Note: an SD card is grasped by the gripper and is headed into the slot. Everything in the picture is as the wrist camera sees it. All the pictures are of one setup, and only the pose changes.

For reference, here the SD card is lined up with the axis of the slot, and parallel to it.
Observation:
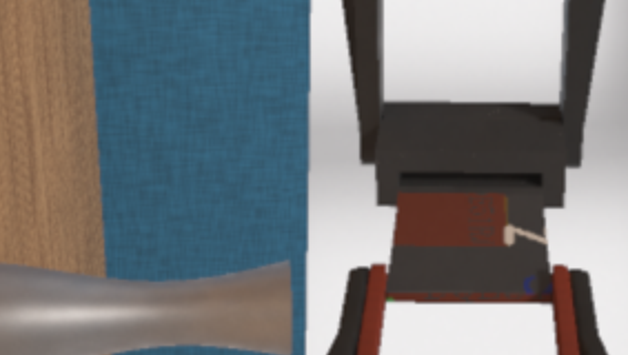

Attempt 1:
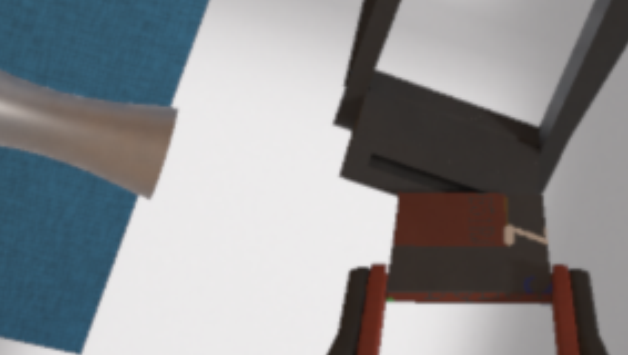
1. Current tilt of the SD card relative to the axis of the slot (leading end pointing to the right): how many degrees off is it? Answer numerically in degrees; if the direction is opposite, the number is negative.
-2
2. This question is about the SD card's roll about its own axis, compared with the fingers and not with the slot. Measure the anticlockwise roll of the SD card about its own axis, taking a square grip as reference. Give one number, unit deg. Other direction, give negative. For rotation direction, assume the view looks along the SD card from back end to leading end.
0
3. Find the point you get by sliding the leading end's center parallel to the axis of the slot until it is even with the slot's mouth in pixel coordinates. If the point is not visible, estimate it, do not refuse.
(472, 180)

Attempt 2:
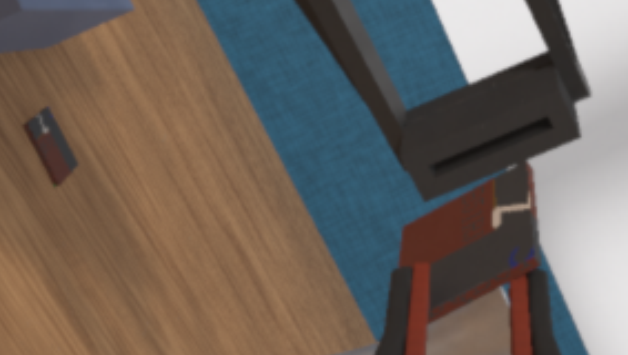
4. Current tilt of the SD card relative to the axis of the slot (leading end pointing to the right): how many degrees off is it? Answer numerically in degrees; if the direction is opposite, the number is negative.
0
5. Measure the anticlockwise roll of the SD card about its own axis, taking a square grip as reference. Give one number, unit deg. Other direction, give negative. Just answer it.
32
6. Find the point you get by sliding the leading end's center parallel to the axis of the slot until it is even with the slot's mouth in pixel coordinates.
(468, 128)

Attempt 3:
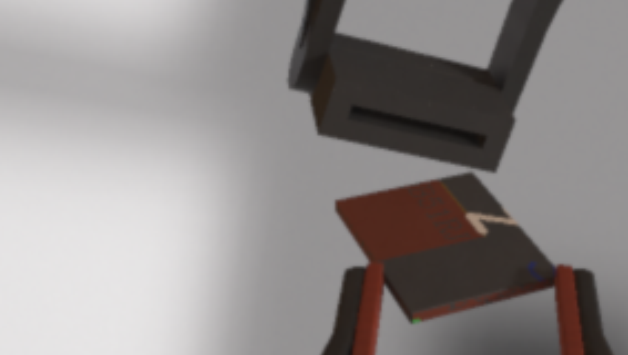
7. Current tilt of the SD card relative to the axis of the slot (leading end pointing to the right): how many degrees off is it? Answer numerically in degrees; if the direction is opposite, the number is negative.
-11
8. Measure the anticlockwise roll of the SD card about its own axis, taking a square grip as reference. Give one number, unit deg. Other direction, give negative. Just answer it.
-1
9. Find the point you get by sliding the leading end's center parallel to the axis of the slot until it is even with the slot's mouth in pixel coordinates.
(393, 156)

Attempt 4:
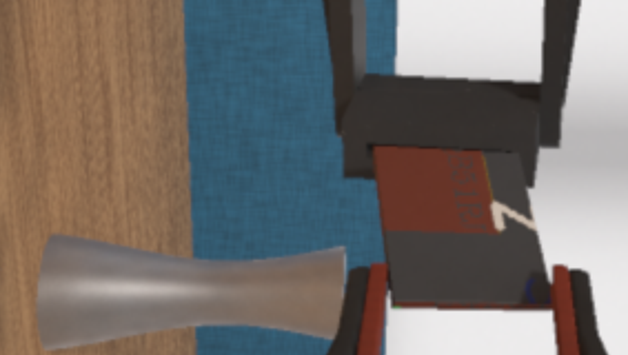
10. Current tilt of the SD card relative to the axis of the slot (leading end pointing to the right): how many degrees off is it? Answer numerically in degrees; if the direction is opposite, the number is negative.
-19
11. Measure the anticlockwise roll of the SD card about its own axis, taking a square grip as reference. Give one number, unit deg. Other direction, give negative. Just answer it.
-11
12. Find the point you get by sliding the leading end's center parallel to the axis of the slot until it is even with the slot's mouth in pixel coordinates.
(450, 137)

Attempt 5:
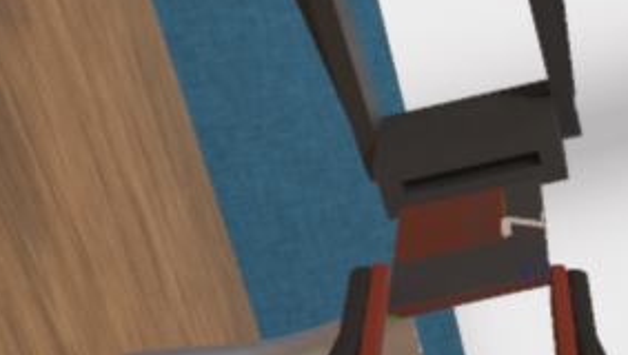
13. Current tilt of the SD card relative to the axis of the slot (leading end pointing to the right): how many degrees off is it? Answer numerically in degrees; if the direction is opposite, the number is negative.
0
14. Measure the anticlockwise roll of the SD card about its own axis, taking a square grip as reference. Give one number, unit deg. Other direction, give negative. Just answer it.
15
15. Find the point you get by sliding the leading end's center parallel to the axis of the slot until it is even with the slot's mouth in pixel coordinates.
(471, 173)

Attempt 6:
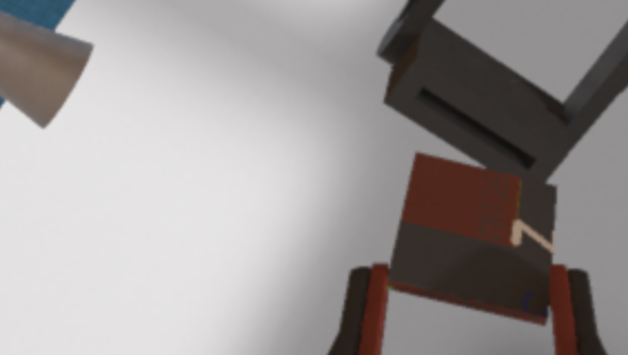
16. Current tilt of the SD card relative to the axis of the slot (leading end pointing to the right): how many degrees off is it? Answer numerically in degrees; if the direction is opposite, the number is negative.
3
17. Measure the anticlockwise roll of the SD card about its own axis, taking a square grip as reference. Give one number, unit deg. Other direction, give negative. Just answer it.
-12
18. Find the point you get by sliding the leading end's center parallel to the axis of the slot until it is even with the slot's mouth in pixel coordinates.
(487, 126)

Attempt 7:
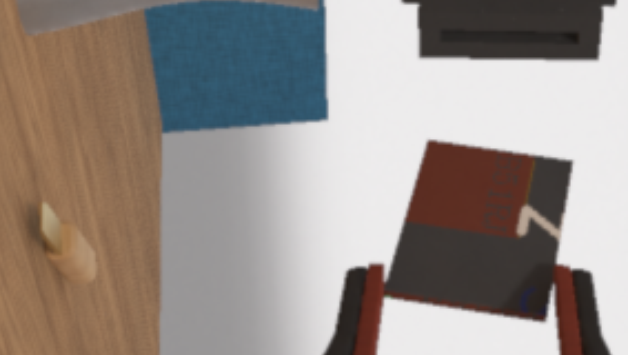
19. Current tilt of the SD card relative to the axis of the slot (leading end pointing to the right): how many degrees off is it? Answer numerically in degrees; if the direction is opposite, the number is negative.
10
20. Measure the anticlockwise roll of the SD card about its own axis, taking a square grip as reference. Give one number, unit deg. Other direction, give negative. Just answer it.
-1
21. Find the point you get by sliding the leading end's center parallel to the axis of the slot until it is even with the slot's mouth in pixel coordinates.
(499, 43)
